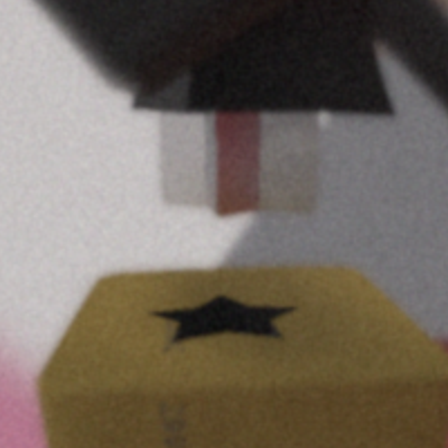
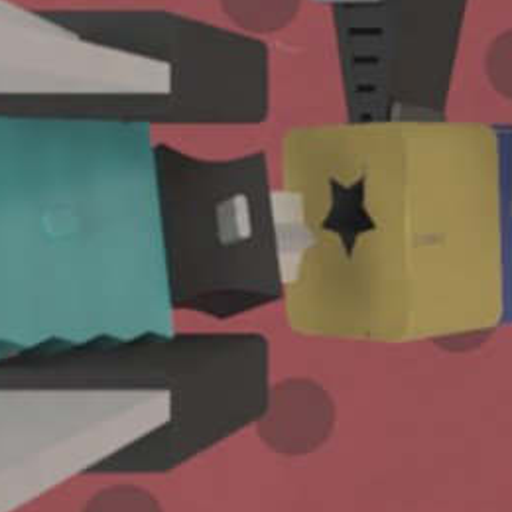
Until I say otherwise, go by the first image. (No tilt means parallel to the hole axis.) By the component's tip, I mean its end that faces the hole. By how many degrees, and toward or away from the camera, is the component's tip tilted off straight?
3.9 degrees, away from the camera.
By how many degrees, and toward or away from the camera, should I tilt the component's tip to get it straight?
3.9 degrees, toward the camera.
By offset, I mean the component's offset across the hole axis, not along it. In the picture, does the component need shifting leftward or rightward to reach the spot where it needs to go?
It needs shifting leftward.
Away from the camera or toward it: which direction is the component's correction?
Toward the camera.
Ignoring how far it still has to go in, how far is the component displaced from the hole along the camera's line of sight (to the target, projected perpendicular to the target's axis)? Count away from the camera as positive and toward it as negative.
+3 mm
